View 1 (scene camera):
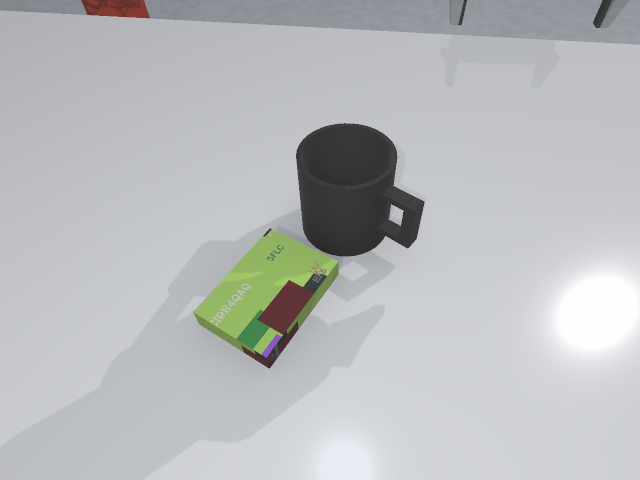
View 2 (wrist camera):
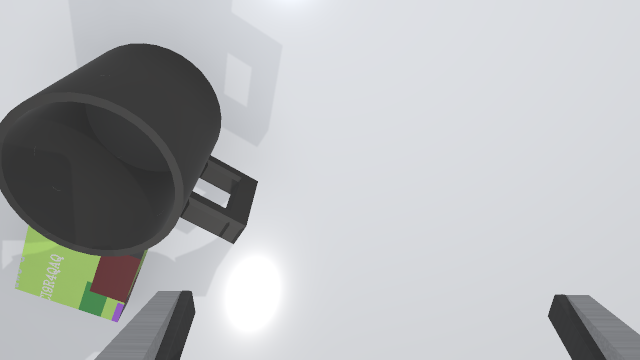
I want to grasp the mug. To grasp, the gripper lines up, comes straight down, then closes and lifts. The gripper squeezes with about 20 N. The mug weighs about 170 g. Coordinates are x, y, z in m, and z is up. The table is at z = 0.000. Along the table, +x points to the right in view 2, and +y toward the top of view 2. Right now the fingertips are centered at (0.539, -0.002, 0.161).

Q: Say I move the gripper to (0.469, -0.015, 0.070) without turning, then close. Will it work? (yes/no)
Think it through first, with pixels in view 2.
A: Open fingertips: (76, 159) and (264, 160)
Their height above the table: 0.070 m
Way in: clear.
The fingers overlap it by 0.005 m from their tips.
Width at the pads: 0.004 m
Once gripped, the pads press on it head-on.
Weight: about 170 g
Center of mass: (142, 143), 0.031 m horizontally from the middle of where it's gripped
The pads can hold that.
Answer: yes

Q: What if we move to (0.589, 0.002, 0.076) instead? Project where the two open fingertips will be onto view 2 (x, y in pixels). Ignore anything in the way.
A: (387, 127) and (592, 128)

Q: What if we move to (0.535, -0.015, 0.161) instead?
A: (183, 342) and (517, 346)

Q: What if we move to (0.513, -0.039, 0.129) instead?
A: (150, 317) and (391, 319)

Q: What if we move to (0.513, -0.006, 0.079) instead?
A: (179, 149) and (381, 151)

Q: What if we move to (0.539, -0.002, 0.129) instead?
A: (223, 217) and (501, 219)
